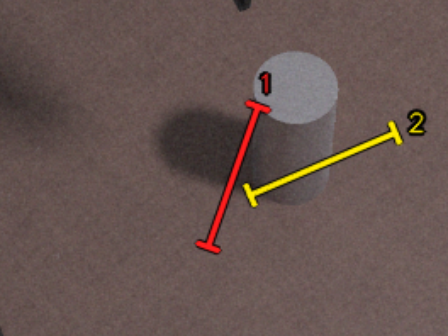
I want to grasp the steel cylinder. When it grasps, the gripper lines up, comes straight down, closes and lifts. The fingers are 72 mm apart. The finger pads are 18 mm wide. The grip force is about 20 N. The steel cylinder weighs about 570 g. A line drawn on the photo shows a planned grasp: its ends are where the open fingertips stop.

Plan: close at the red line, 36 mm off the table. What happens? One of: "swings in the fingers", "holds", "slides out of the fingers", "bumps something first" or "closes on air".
bumps something first
